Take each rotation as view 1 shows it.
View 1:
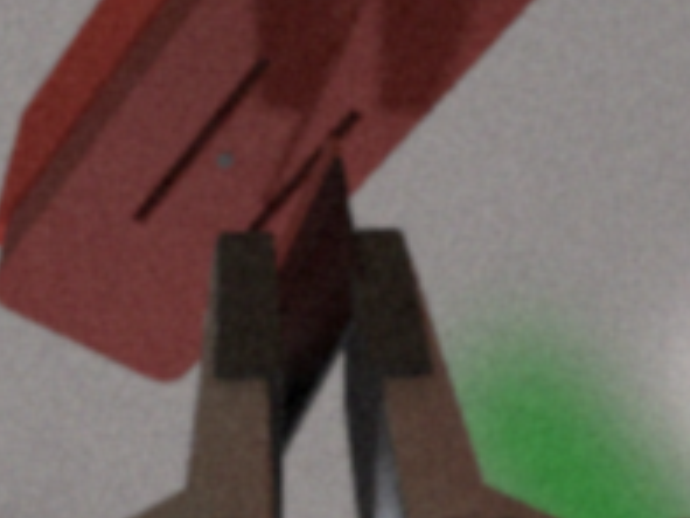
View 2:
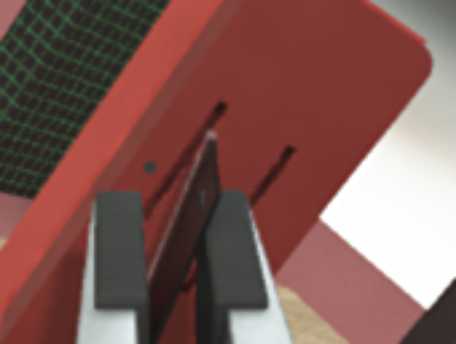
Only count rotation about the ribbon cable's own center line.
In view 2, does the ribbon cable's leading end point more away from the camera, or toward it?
Away
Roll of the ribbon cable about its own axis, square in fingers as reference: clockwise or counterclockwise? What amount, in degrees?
Clockwise, 21°
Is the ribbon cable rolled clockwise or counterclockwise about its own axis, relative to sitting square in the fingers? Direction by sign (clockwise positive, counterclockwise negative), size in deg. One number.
21
